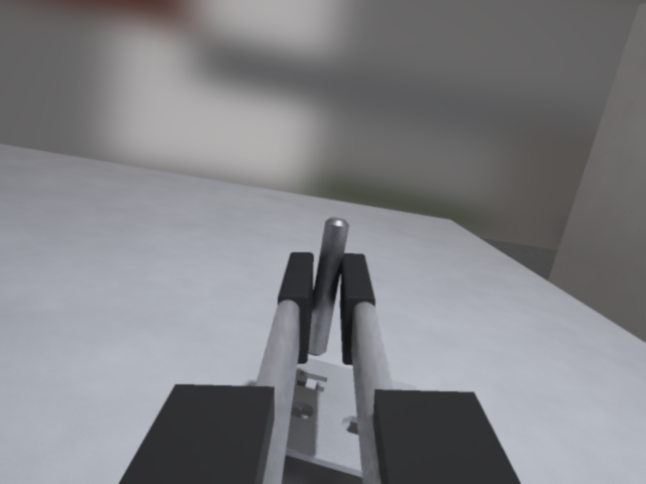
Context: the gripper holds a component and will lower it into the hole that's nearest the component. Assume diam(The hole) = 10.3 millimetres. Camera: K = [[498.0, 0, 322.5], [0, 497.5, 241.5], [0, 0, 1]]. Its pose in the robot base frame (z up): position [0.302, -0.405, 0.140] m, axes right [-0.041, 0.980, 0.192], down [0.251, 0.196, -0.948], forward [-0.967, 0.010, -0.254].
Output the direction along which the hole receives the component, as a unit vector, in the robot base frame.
[0.00, 0.00, -1.00]

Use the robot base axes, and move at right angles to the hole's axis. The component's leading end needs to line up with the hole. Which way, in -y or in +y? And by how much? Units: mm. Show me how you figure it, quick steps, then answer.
Move right ≈ -0.7 mm, along [0.04, 1.00, 0.00]
Move away from the camera ≈ 0.4 mm, along [-1.00, 0.04, 0.00]
y: -0.7 × 1.0 + 0.4 × 0.04 = -0.7 mm
So: -y, 0.7 mm

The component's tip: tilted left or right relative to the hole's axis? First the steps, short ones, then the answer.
Tip at (314, 352)
30 mm back along its center line: (328, 274)
If it were straight, that would be at (330, 275)
The difference has a component of 2.6 px left
At about 2.88 px/mm, that's 2.6 / 2.88 = 0.9 mm
Its rear end leans asin(0.9 / 30) = 2° that way, so its tip points right
So: right

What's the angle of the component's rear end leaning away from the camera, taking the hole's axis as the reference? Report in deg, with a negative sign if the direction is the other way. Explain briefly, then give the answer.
If it were straight, the component would be seen about 63° from end-on
It's seen about 64° from end-on
Its rear end leans 64 - 63 = 1° away from the camera, so its tip points towards the camera
So: +1

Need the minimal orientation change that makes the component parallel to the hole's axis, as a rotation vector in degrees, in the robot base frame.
[-2, 1, 0]

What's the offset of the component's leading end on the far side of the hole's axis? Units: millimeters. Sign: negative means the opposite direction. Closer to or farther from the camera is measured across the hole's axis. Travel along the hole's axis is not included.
-0.4

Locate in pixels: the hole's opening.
(300, 409)

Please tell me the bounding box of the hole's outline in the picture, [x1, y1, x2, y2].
[286, 401, 313, 418]

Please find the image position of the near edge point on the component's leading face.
(313, 355)

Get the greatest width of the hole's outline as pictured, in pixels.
27 px

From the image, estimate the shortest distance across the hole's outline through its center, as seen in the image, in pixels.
16 px

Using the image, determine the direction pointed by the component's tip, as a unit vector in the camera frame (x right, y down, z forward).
[-0.16, 0.96, 0.23]

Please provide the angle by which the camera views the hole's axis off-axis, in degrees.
57°

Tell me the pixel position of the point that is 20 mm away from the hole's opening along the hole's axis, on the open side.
(310, 362)

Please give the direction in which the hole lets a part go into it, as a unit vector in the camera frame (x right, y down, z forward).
[-0.19, 0.95, 0.25]

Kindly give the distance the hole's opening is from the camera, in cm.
19.7 cm

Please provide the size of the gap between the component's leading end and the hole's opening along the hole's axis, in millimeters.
24.5 mm

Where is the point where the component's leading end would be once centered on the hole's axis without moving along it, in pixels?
(312, 351)

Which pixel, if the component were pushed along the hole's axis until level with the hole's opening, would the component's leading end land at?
(302, 410)
